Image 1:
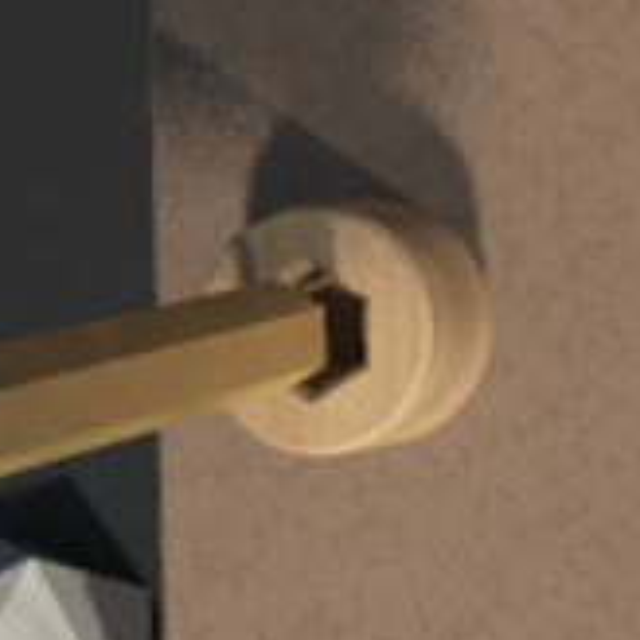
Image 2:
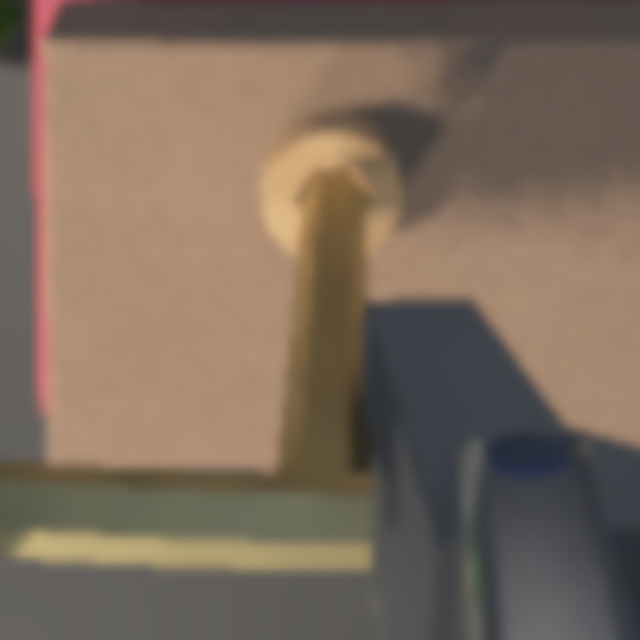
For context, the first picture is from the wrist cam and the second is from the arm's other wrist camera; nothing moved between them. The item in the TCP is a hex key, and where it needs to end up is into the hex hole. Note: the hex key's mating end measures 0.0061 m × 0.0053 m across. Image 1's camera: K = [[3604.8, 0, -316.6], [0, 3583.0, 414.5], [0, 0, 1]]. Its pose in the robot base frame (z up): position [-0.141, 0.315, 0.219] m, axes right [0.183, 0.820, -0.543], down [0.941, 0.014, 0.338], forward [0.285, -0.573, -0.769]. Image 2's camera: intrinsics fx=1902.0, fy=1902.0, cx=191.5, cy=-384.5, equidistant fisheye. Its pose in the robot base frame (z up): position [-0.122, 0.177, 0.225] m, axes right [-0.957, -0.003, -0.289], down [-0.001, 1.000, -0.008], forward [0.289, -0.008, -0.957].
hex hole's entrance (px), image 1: (309, 329)
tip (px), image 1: (281, 334)
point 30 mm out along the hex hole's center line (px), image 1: (32, 364)
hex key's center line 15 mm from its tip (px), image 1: (151, 369)
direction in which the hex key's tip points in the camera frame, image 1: [0.57, -0.13, 0.81]
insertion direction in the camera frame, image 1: [0.57, -0.07, 0.82]
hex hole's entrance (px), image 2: (335, 199)
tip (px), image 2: (334, 198)
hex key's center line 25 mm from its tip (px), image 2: (331, 286)
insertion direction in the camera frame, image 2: [0.02, 0.01, 1.00]
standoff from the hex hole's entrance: 1.9 mm
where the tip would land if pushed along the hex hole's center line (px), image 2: (333, 192)
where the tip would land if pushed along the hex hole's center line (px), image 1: (297, 332)

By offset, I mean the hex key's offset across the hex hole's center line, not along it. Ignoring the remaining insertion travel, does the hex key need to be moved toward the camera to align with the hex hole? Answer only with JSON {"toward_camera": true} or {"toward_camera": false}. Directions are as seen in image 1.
{"toward_camera": true}

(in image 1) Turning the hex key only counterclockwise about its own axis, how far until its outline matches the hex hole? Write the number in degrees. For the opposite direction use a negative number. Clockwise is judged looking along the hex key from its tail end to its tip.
0.0

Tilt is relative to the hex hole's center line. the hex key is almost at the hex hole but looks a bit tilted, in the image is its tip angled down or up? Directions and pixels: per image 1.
its tip is angled up.

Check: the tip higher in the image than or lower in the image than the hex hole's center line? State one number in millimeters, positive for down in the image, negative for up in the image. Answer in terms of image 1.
0.1

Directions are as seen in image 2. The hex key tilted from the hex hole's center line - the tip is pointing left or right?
right

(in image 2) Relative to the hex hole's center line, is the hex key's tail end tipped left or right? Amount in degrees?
3.5° left

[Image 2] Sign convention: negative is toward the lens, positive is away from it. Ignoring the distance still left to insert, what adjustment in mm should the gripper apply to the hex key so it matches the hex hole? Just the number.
0.8
